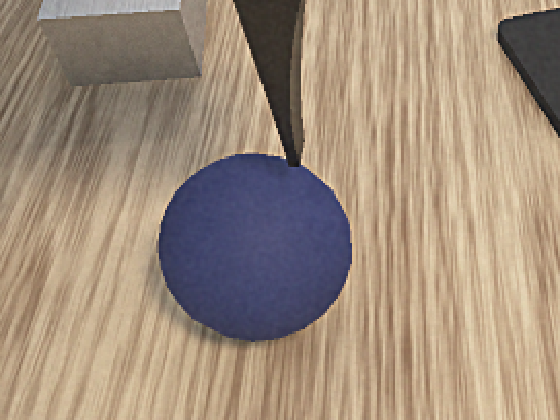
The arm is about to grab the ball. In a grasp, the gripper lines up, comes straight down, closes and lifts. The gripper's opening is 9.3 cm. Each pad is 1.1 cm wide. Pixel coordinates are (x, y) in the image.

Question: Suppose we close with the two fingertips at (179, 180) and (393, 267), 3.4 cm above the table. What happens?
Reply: It's held firmly, and lifts cleanly.
